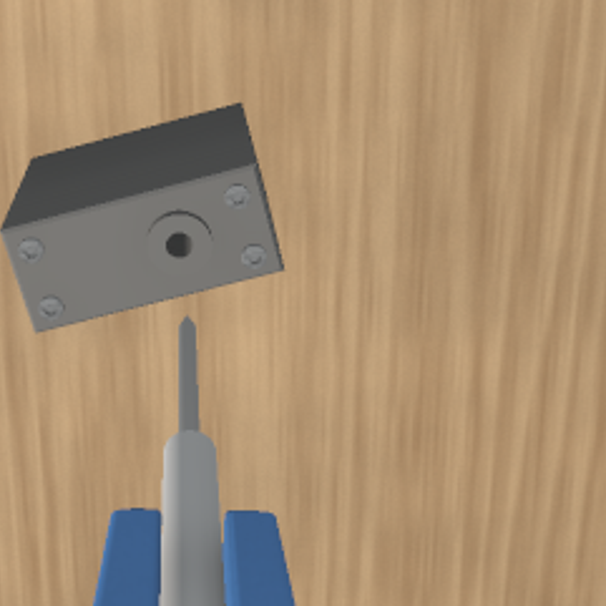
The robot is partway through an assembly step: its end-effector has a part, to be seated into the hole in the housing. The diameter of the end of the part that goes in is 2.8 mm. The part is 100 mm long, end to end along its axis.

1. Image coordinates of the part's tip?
(187, 316)
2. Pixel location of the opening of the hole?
(179, 245)
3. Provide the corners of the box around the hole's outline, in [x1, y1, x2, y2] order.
[165, 232, 192, 257]
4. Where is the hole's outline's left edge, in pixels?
(165, 245)
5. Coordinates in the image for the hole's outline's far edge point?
(179, 258)
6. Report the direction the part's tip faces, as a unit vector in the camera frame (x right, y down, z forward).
[0.01, -0.26, 0.96]
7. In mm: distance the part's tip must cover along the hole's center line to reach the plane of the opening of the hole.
40 mm
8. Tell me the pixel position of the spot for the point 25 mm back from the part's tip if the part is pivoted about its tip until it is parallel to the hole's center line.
(188, 395)
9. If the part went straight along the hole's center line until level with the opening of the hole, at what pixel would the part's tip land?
(185, 228)
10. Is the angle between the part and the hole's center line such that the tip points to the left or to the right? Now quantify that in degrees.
0°
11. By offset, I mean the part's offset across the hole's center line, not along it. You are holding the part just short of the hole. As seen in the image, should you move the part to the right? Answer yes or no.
No
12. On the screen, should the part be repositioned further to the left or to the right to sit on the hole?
It should be repositioned further to the left.
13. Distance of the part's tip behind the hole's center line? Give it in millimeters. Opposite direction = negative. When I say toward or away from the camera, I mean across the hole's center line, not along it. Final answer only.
-4
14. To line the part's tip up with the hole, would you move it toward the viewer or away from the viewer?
Away
